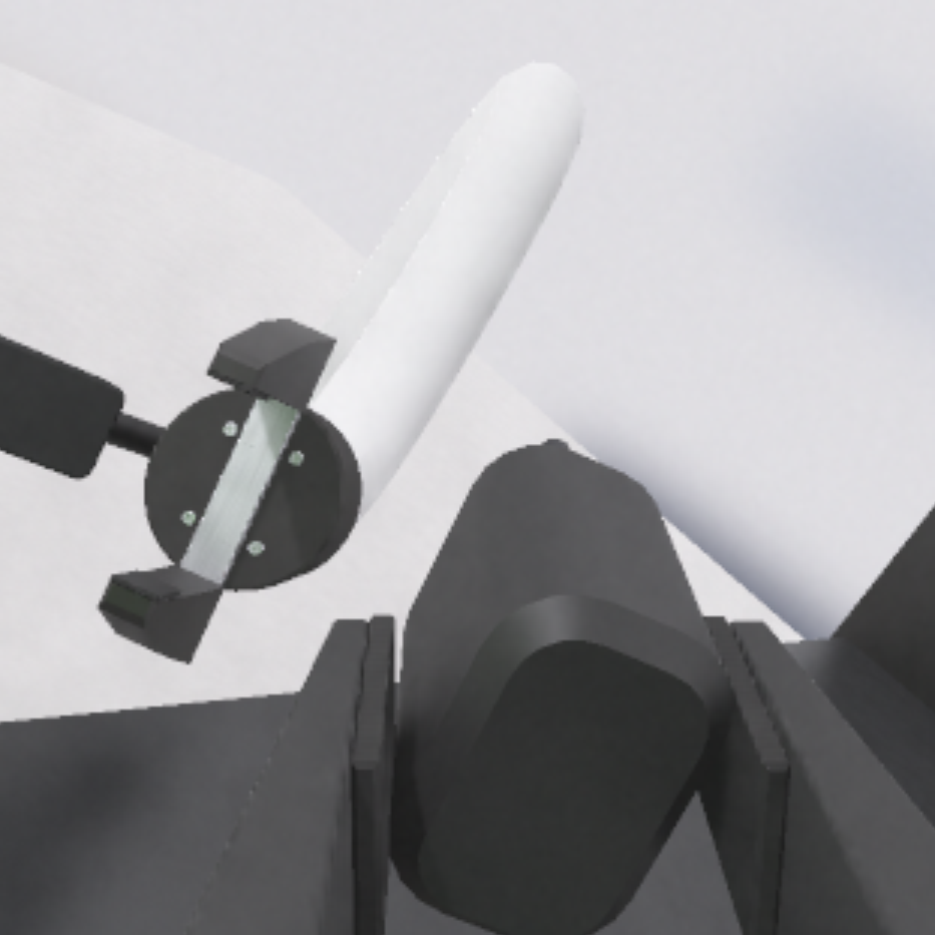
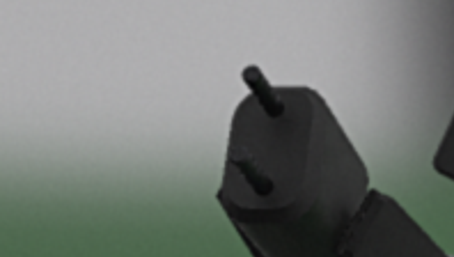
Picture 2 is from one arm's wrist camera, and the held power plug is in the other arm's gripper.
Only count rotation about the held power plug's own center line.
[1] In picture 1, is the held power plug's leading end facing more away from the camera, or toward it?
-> away

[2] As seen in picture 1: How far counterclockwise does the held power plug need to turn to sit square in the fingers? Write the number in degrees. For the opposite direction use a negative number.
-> +25
